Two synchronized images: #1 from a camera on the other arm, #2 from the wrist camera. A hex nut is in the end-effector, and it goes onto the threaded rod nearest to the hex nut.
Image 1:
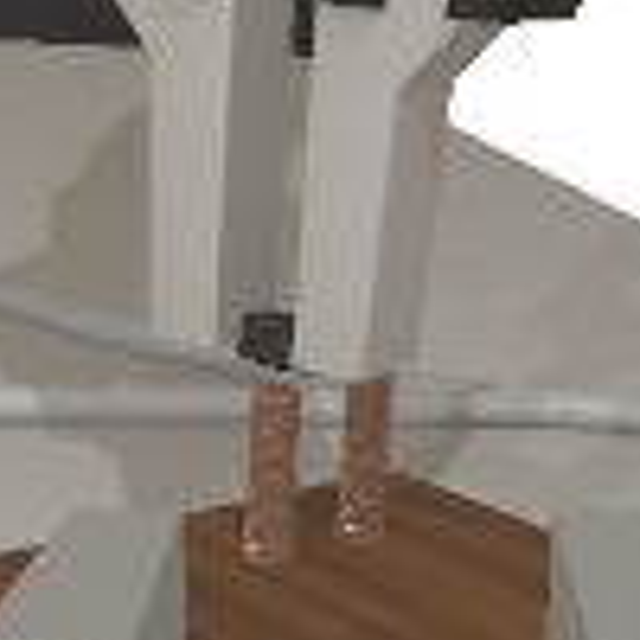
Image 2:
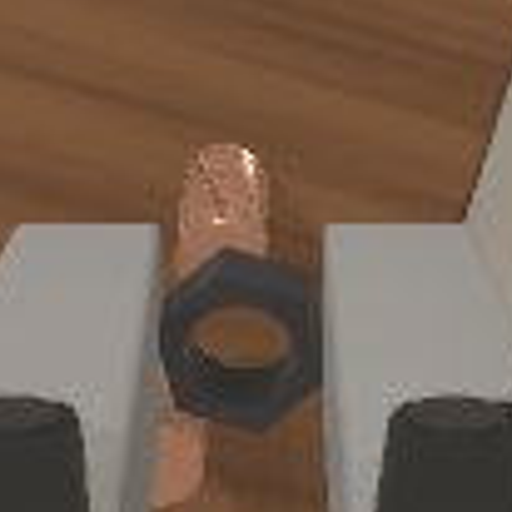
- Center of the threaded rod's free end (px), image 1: x=277, y=390
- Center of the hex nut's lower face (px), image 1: x=282, y=363
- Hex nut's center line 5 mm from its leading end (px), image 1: x=290, y=321
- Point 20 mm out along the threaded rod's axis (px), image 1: x=289, y=216
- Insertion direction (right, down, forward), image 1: [-0.08, 0.96, 0.26]
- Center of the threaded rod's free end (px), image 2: x=221, y=262
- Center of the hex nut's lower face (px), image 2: x=245, y=320
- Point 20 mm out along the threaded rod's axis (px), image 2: x=215, y=366
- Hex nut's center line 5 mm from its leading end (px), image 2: x=239, y=355
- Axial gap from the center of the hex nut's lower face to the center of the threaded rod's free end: 2 mm
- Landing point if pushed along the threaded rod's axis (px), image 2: x=245, y=309
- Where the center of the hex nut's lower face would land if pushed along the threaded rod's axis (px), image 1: x=281, y=382
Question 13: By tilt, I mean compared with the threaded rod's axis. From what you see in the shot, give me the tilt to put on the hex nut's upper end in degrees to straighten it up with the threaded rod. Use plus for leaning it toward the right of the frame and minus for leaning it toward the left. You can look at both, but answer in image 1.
-7°
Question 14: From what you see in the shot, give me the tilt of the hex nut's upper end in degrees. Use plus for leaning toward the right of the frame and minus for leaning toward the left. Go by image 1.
7°
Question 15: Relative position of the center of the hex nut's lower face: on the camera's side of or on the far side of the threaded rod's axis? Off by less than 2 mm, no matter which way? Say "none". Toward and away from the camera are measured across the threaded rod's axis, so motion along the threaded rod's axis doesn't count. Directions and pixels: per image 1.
Far side
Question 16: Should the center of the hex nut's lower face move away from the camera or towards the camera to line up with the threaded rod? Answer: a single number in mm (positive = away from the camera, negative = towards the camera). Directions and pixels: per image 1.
-4
